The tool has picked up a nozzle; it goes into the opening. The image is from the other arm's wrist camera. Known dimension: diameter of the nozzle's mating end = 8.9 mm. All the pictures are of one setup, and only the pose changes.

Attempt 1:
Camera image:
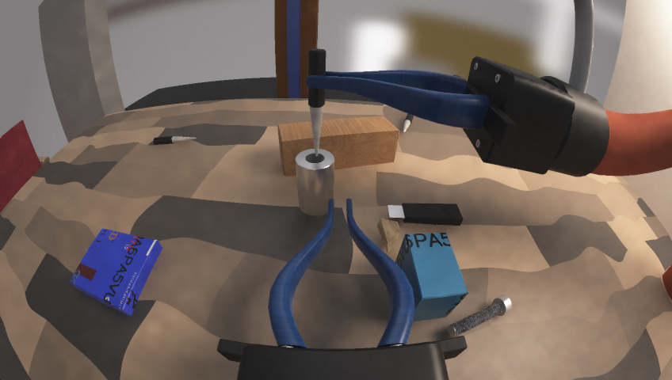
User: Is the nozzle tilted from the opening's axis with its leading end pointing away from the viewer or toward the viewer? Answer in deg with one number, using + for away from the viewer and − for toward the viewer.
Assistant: 0

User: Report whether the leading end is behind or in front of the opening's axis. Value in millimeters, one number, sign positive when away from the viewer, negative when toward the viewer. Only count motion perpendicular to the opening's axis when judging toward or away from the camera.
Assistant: 2

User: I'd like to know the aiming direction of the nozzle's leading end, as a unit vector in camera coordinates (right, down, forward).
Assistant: [-0.05, 0.78, 0.62]

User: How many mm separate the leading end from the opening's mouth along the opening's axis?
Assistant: 0 mm

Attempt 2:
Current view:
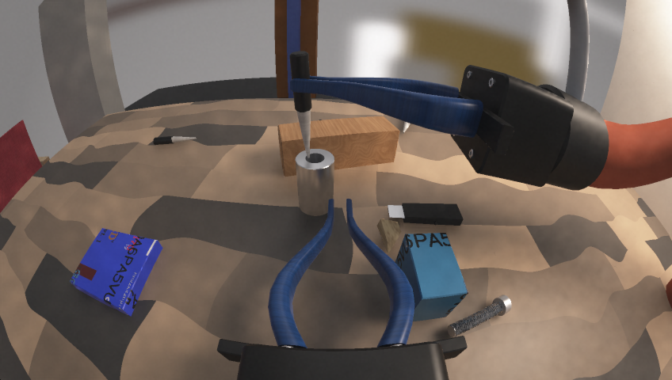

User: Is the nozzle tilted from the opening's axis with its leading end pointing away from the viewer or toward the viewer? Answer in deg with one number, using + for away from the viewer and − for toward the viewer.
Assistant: 6

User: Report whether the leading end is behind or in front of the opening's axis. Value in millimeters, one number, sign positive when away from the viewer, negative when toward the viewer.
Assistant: 1

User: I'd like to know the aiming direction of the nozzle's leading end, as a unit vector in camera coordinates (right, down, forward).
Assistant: [0.00, 0.71, 0.70]

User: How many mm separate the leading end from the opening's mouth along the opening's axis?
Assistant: 0 mm

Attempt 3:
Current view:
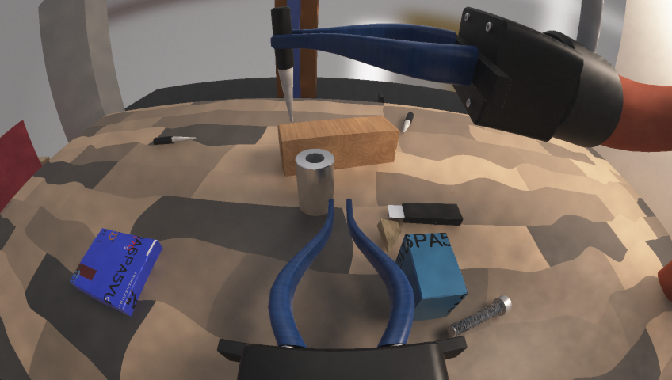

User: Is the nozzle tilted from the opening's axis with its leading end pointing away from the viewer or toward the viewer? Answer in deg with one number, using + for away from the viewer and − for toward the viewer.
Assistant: 8

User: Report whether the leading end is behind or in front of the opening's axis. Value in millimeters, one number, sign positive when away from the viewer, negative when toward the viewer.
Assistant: 4

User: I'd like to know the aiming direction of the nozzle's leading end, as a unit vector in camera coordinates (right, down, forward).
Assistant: [-0.02, 0.69, 0.73]

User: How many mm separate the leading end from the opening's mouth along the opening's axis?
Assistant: 26 mm

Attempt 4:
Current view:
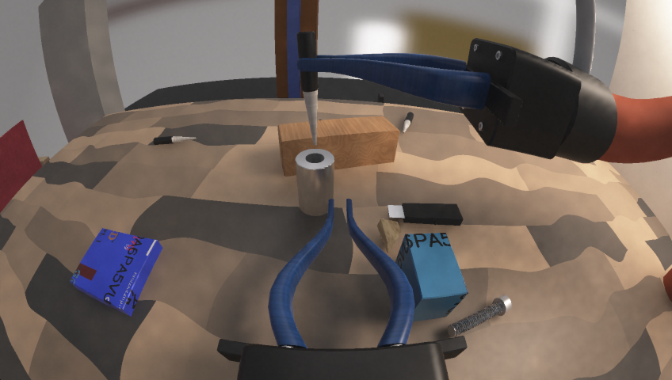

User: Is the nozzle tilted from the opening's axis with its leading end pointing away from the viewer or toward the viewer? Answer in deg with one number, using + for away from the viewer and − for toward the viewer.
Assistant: -2

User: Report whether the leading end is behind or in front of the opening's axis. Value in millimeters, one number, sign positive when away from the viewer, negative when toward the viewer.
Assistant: -2

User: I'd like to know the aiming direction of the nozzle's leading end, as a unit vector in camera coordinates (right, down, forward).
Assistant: [0.03, 0.80, 0.61]

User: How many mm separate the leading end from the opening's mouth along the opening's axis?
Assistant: 12 mm

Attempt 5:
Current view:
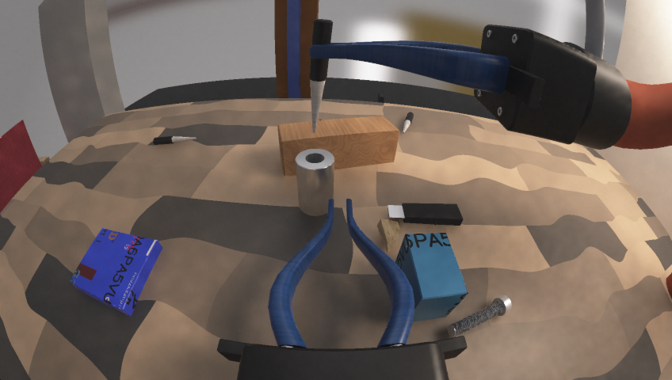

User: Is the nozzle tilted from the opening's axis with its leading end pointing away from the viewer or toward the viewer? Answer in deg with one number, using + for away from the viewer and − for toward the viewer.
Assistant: 6

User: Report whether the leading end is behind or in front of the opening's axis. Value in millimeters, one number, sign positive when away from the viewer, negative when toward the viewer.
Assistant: 2

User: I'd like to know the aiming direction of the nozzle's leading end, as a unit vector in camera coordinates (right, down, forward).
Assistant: [-0.12, 0.71, 0.69]

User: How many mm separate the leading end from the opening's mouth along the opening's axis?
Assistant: 19 mm

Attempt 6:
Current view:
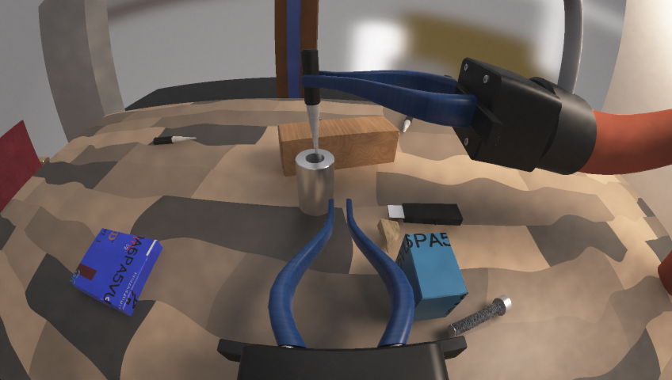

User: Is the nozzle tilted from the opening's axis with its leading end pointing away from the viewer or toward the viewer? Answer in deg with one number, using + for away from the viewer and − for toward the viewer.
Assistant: -2

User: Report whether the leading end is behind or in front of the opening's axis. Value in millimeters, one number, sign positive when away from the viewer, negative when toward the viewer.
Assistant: 6

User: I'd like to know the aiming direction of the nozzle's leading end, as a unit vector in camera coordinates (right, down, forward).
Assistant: [0.02, 0.80, 0.60]

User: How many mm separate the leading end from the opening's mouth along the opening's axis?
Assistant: 0 mm

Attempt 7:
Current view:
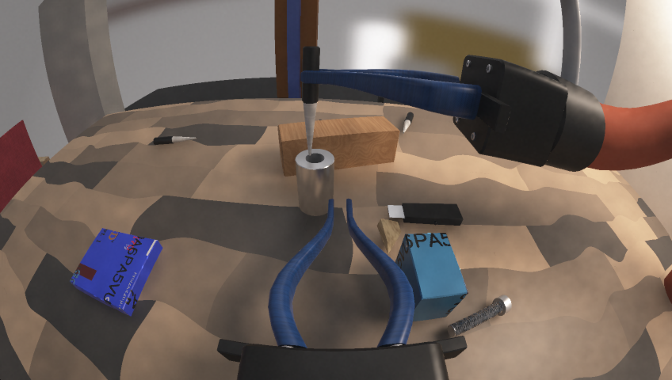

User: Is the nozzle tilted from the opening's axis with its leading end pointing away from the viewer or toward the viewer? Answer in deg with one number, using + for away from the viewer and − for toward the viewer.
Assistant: -5

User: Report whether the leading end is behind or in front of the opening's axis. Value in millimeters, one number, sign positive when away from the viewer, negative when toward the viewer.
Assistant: 1

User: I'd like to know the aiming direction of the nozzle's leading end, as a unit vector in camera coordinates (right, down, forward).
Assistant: [-0.06, 0.84, 0.54]

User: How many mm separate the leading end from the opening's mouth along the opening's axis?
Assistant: 2 mm

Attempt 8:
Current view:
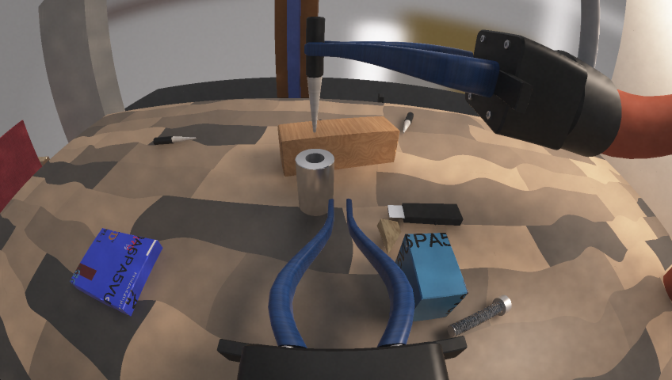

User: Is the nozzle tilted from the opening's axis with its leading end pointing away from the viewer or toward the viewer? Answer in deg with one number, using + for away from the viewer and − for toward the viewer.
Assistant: 0

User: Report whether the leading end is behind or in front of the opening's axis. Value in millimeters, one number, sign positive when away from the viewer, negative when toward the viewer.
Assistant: 0

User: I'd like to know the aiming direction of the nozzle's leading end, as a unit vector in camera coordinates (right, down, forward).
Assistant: [-0.05, 0.78, 0.62]

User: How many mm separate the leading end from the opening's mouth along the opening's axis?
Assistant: 20 mm
